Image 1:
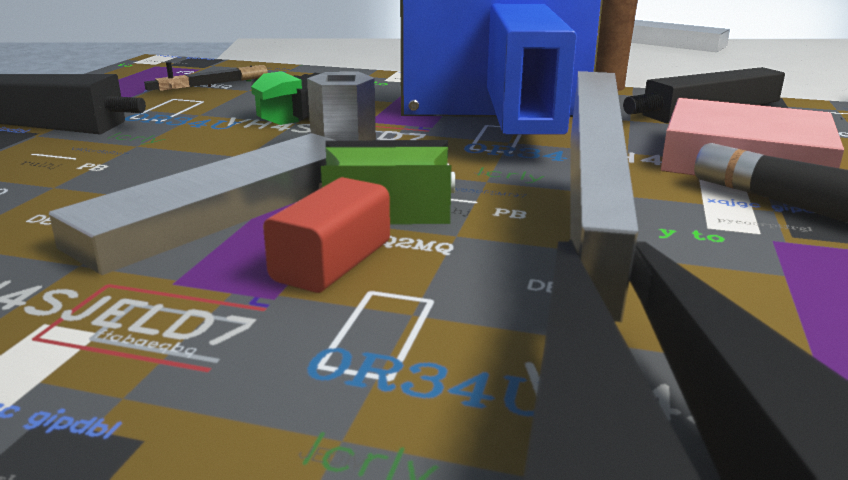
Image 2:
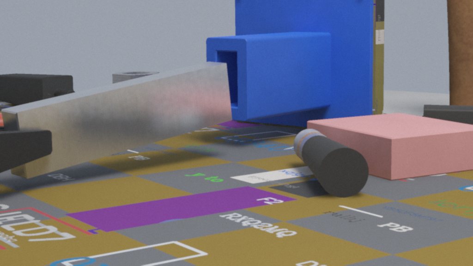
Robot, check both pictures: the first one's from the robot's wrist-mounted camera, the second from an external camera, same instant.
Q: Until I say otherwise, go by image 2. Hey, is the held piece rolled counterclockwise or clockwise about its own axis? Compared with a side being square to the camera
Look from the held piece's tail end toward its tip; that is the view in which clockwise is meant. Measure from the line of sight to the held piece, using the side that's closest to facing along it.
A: Clockwise

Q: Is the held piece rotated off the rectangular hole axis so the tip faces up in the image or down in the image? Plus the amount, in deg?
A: 6 degrees up

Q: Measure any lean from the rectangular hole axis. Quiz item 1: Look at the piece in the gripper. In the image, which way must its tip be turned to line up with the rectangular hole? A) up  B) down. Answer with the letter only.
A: B

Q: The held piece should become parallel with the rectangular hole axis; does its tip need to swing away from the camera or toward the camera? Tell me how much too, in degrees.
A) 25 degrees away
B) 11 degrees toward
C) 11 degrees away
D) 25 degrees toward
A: C

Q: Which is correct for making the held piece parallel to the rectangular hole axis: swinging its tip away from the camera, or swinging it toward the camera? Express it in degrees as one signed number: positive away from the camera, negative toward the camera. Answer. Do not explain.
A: 11

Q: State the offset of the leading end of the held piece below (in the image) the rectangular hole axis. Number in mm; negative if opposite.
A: 6

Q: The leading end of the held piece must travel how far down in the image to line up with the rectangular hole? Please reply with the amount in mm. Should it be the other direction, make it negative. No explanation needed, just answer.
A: -6

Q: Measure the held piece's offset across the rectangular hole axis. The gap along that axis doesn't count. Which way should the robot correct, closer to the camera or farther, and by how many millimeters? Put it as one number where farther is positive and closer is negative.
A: +17 mm

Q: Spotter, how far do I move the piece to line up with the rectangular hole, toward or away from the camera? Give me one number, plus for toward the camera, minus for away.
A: -17 mm

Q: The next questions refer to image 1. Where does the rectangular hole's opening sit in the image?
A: (538, 84)

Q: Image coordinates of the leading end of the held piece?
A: (591, 107)

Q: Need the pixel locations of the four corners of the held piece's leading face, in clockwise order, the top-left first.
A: (579, 72), (612, 74), (603, 140), (572, 138)

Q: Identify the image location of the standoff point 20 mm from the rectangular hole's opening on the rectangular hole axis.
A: (545, 96)

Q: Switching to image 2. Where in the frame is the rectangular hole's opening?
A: (226, 79)

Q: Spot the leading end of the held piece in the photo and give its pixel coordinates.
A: (221, 90)

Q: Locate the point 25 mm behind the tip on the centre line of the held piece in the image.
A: (183, 100)

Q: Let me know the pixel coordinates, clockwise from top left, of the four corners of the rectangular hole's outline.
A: (216, 51), (236, 52), (236, 107), (216, 105)

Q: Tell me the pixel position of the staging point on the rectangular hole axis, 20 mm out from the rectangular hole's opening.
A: (202, 81)

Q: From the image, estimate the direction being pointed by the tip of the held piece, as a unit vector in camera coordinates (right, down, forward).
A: [0.75, -0.22, 0.62]

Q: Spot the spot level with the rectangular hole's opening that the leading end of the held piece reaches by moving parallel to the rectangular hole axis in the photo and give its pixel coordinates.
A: (252, 86)

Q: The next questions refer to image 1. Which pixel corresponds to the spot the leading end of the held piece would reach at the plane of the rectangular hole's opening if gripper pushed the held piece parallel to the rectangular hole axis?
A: (579, 91)

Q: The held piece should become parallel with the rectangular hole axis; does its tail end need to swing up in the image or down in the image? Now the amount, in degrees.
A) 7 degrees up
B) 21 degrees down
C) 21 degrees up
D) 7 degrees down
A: A
